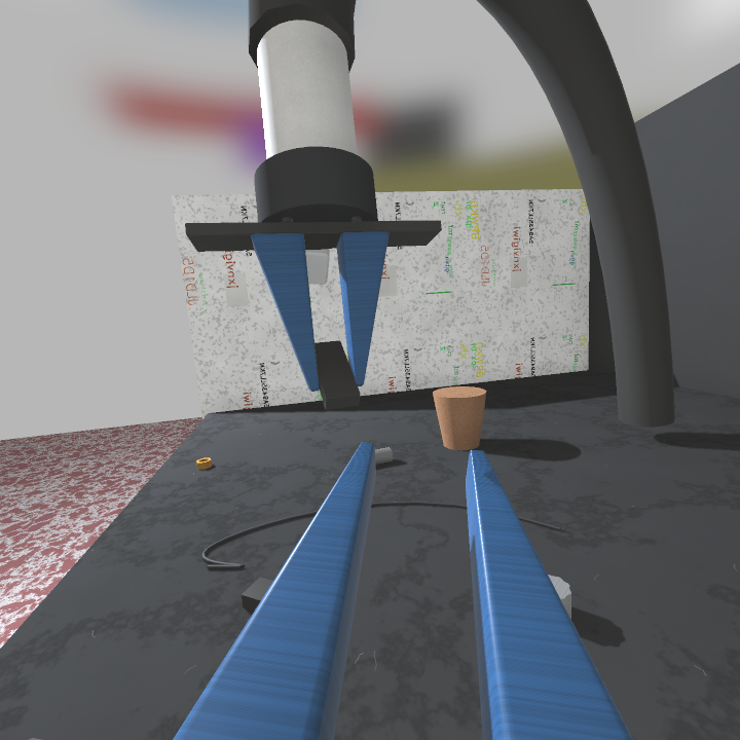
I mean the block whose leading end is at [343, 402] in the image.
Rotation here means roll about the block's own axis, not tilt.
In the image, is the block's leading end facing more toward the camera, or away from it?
toward
